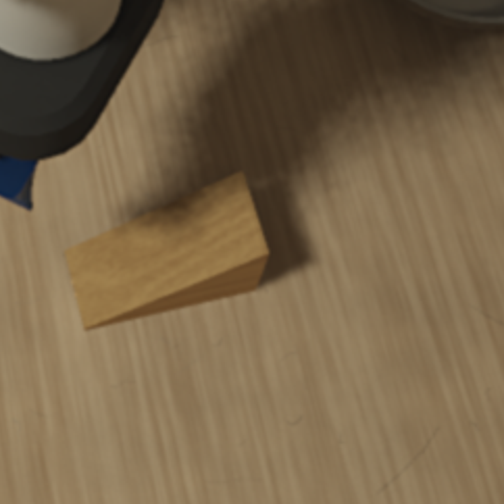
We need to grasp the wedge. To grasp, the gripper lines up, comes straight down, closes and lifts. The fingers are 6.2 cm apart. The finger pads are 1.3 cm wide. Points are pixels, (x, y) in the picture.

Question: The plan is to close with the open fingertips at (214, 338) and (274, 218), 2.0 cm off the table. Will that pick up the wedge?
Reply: No.
